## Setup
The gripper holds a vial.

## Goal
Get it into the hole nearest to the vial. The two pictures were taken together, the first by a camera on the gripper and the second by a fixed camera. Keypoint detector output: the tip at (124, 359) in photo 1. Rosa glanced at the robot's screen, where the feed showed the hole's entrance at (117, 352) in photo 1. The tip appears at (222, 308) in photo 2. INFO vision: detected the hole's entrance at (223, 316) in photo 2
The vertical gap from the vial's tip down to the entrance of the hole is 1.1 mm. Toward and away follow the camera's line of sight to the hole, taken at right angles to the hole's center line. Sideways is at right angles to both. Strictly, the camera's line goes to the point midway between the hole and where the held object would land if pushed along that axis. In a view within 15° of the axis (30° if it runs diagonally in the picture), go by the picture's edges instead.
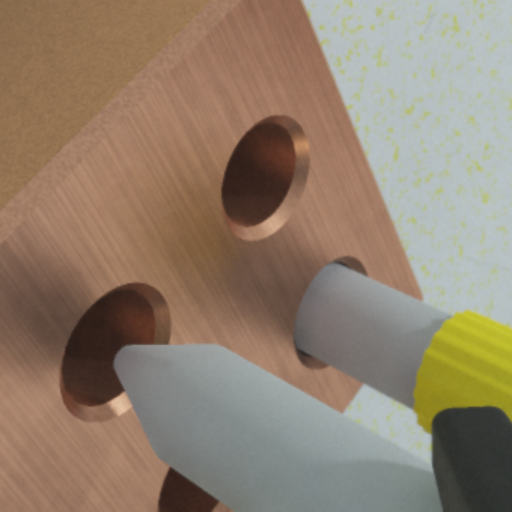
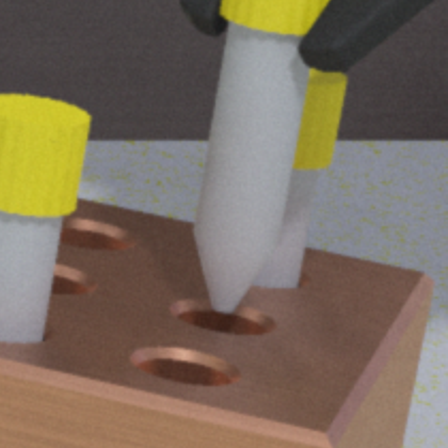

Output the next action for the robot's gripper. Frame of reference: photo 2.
It's lined up and straight, so guide it straight in.
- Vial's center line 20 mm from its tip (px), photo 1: (262, 446)
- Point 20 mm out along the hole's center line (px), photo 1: (252, 438)
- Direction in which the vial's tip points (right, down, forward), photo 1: [-0.71, -0.16, 0.69]
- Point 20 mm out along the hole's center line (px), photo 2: (247, 184)
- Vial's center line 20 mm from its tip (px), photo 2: (246, 176)
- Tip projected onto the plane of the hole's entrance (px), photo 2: (221, 316)
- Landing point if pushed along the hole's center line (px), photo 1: (117, 354)
